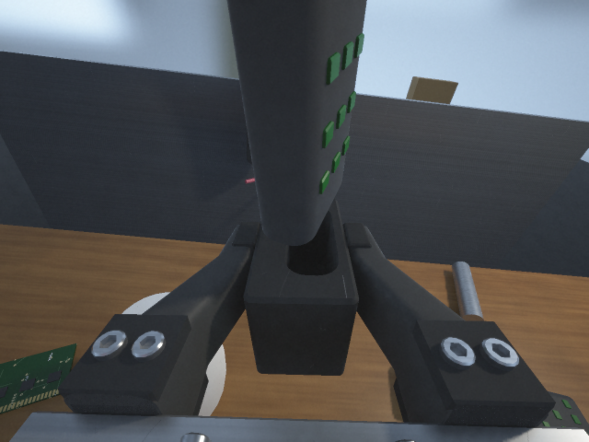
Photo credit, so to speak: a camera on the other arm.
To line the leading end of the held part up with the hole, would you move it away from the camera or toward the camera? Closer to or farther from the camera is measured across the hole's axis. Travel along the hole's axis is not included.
away
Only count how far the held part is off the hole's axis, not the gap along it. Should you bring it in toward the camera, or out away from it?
Out away from it
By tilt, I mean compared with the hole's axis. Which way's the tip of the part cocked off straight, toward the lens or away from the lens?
Away
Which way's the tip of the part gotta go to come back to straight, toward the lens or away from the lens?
Toward
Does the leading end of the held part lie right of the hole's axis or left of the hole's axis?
left
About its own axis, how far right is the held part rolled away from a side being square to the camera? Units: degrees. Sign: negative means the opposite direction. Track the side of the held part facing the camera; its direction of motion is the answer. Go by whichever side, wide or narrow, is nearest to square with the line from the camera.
-20.9
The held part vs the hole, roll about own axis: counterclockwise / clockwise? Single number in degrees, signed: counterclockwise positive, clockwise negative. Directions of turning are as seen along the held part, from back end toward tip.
-22.0
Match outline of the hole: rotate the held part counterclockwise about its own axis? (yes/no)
yes
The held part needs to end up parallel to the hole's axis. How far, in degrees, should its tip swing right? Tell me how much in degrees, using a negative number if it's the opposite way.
0.0
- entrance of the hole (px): (310, 234)
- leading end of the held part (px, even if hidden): (306, 203)
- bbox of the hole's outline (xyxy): [285, 205, 338, 275]
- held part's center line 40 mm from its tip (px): (308, 58)
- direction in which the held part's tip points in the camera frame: [0.02, 0.71, 0.70]
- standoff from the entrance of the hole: 14.0 mm
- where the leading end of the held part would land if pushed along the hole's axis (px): (305, 238)
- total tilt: 10.1°
